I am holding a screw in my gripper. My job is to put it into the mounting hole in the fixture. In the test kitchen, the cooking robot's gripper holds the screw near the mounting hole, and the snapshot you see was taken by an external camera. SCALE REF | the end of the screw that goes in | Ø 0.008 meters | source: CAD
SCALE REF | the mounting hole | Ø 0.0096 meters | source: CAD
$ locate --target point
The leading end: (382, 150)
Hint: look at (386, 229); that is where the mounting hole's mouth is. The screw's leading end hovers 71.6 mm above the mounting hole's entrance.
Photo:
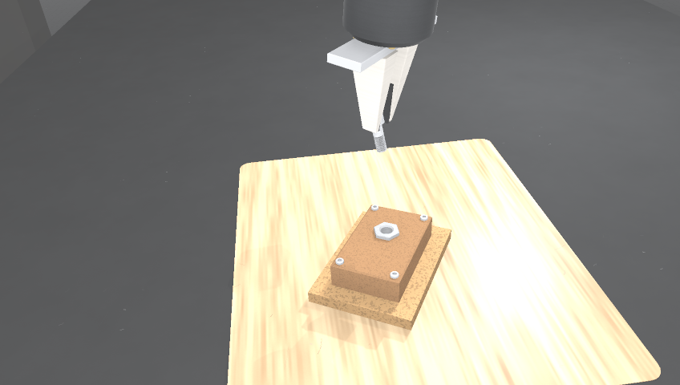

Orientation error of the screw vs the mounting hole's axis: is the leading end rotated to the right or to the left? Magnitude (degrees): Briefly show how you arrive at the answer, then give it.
Leading end at (382, 150)
10 mm back along its center line: (379, 137)
If it were straight, that would be at (381, 138)
The difference has a component of 2.6 px to the left
At about 1.39 px/mm, that's 2.6 / 1.39 = 1.9 mm
Its upper end leans asin(1.9 / 10) = 11° that way, so its leading end points to the right
Answer: 11° right
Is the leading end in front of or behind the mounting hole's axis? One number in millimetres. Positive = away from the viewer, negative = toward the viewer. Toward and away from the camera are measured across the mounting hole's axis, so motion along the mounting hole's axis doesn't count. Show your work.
Leading end at (382, 150), mounting hole at (386, 229)
Gap along the axis ≈ 71.6 mm
Pushed straight in, it lands at (382, 228)
Its miss has a component of 0.9 px away from the viewer
Scale that way ≈ 0.75 px/mm
Offset = 0.9 / 0.75 = 1.2 mm
Answer: +1.2
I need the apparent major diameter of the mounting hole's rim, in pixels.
12
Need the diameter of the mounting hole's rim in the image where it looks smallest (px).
7
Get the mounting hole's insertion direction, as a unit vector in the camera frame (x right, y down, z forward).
[0.05, 0.84, 0.55]
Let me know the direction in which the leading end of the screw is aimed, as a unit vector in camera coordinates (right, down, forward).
[0.23, 0.87, 0.44]
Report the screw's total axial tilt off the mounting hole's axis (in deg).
12
